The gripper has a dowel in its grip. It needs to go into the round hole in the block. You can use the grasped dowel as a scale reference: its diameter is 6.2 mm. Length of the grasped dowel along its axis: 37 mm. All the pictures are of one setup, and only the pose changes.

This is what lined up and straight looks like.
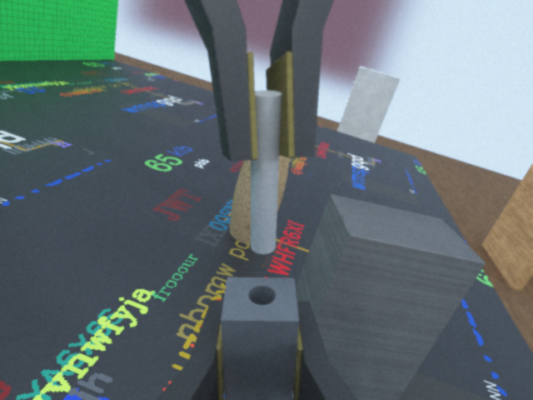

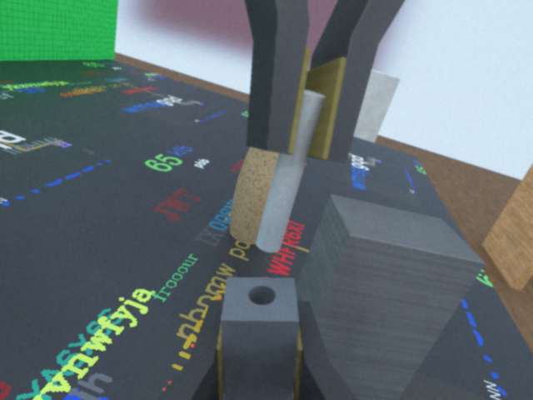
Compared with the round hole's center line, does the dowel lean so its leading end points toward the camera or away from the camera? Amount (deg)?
toward, 2°

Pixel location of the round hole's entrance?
(262, 295)

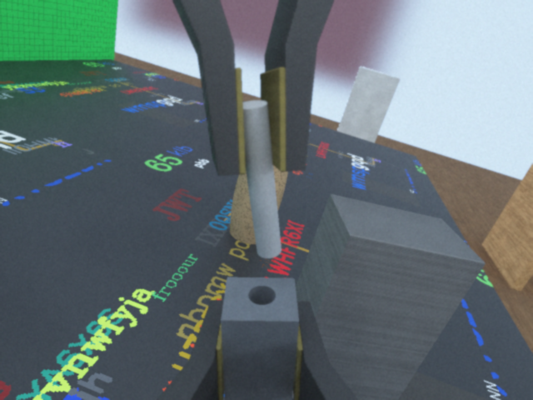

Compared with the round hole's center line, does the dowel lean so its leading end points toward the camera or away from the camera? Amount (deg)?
away, 2°

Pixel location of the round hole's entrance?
(262, 295)

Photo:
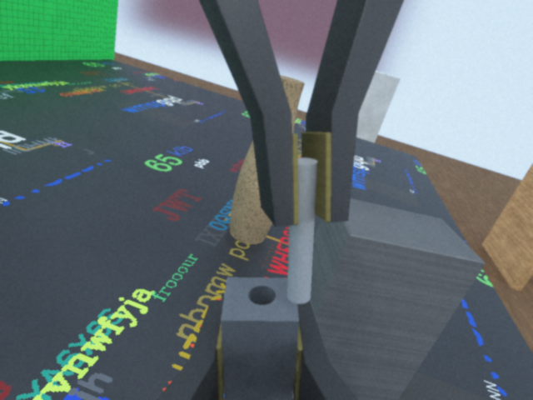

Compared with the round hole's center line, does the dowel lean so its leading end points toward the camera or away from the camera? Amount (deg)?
toward, 7°

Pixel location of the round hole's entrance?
(262, 295)

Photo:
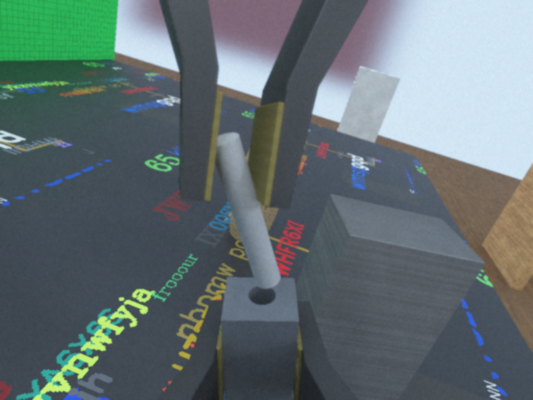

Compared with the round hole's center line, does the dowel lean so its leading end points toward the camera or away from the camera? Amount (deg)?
away, 3°

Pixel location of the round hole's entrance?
(262, 295)

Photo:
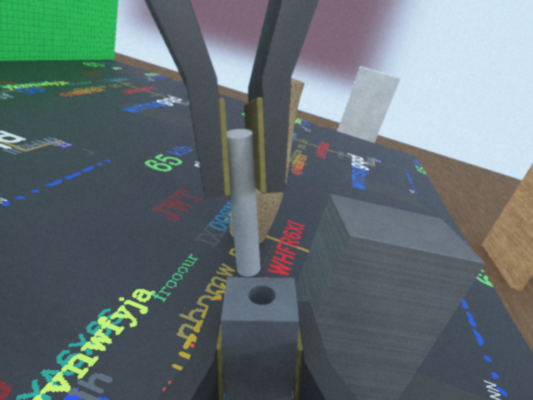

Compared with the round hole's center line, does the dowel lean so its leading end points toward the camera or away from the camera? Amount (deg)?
away, 1°

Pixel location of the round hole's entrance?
(262, 295)

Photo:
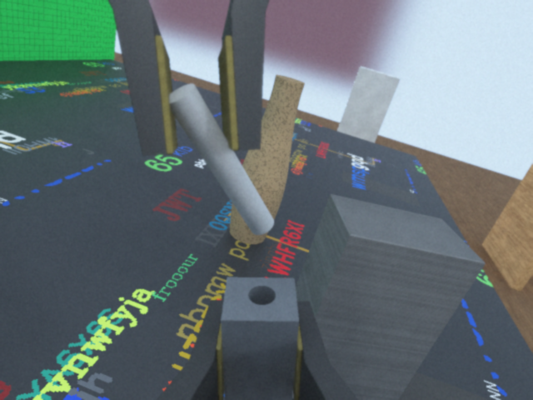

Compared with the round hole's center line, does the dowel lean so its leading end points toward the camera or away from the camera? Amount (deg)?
away, 14°

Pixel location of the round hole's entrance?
(262, 295)

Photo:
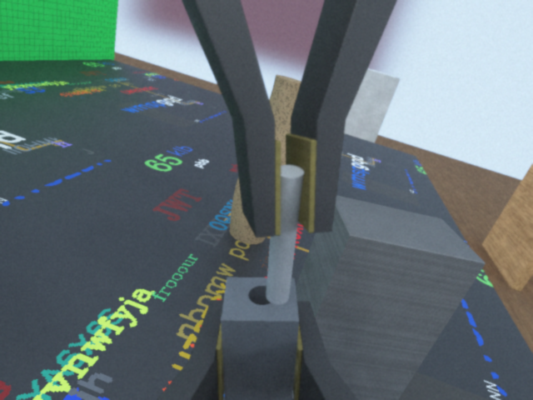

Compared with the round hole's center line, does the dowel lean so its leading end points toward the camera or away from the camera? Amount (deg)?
away, 3°

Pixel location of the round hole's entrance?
(262, 295)
